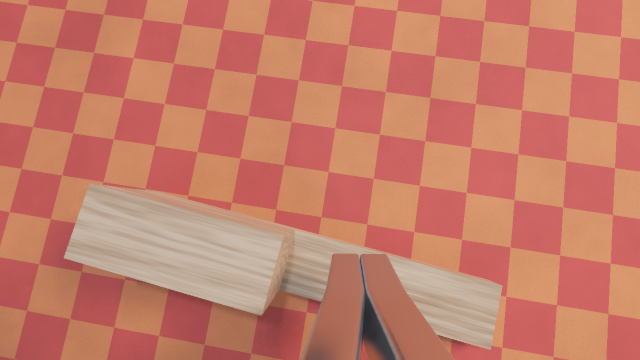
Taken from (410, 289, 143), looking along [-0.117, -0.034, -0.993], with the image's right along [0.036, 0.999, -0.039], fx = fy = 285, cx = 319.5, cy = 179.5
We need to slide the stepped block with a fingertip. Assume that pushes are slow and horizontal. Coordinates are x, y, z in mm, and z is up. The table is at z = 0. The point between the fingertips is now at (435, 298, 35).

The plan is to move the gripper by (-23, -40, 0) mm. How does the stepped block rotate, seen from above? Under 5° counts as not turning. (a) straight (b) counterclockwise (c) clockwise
b

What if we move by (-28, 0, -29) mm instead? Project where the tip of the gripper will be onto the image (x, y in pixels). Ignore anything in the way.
(349, 206)

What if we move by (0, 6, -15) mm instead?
(369, 271)
